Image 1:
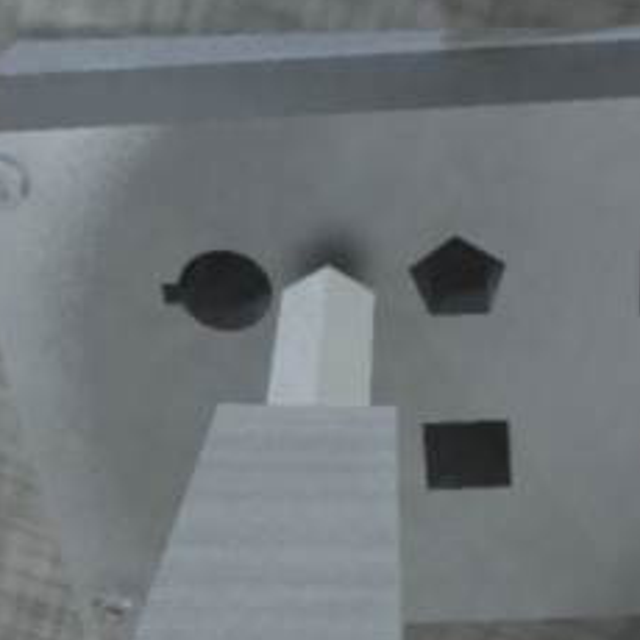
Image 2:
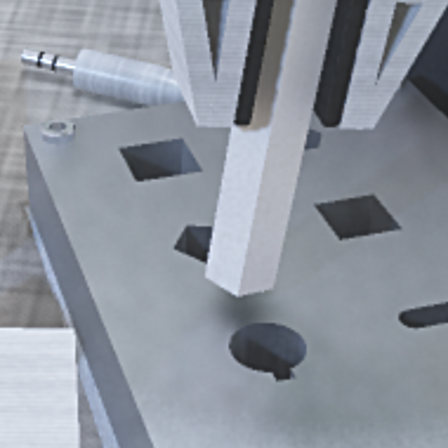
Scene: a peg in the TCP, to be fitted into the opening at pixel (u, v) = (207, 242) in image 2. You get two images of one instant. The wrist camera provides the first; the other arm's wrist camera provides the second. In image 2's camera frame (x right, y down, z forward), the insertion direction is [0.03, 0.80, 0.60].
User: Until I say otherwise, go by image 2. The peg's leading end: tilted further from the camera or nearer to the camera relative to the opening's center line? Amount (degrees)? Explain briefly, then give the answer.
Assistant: If it were straight, the peg would be seen about 53° from end-on
It's seen about 57° from end-on
Its rear end leans 57 - 53 = 4° further from the camera, so its leading end points nearer to the camera
So: 4° nearer

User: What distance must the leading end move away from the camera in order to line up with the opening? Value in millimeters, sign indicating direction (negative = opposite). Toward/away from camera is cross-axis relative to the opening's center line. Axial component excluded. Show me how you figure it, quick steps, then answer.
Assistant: Image 2: leading end at (239, 276), opening at (207, 242)
Image 1: leading end at (328, 303), opening at (458, 280)
Let g be the gap along the axis, d the offset away from image 2's camera, and s the offset to the right in image 2
s ≈ 5.0 mm
In image 2 it looks -4.8 mm out along the axis: 0.82 g + 0.57 d - 0.01 s = -4.8
In image 1 it looks -14.2 mm across the axis (right is positive): 0.94 d - 0.33 s = -14.2
Solving: g = 3.5 mm, d = -13.4 mm
So: 13.4

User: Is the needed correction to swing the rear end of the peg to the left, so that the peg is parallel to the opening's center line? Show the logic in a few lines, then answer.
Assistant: Leading end at (239, 276)
30 mm back along its center line: (277, 87)
If it were straight, that would be at (249, 90)
The difference has a component of 28.5 px to the right
At about 7.77 px/mm, that's 28.5 / 7.77 = 3.7 mm
Its rear end leans asin(3.7 / 30) = 7° that way, so its leading end points to the left
So: yes

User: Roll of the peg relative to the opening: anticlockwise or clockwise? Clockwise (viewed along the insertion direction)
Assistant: clockwise

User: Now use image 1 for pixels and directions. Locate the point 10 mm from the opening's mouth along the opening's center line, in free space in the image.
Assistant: (459, 329)

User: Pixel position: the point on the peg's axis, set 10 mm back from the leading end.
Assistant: (323, 365)

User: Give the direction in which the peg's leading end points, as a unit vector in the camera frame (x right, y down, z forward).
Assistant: [-0.01, -0.60, 0.80]

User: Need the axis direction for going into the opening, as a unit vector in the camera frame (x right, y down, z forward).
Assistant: [0.01, -0.49, 0.87]

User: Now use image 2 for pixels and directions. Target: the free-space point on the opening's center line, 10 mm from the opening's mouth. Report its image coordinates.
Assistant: (209, 188)

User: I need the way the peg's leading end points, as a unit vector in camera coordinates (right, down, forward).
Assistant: [-0.09, 0.82, 0.56]

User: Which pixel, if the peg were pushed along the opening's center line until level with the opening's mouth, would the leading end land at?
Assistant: (238, 295)

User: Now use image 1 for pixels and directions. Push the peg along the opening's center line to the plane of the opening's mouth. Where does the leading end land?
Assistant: (331, 286)
